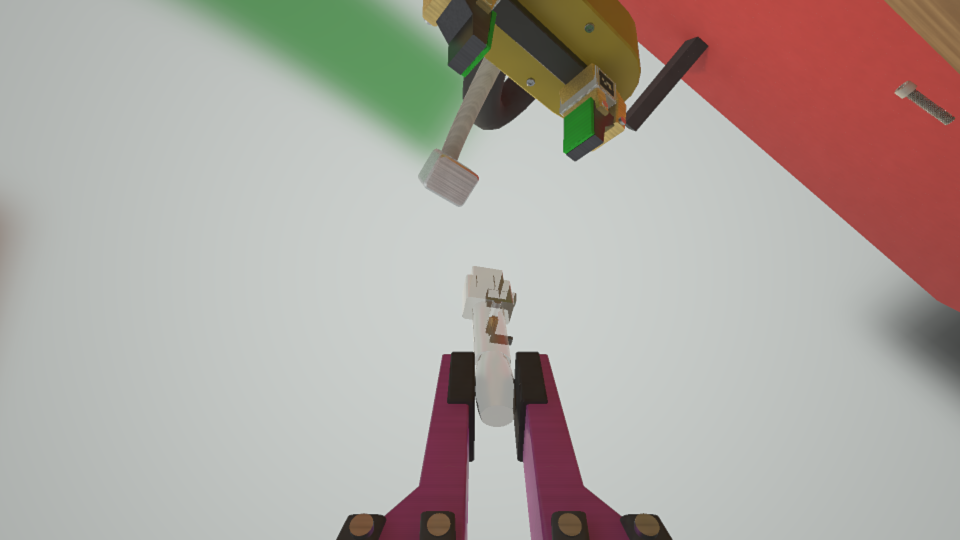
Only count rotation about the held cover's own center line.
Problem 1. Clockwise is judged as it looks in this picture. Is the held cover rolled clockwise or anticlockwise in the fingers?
Clockwise
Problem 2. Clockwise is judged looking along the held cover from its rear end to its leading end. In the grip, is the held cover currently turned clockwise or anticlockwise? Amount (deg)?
Clockwise, 11°
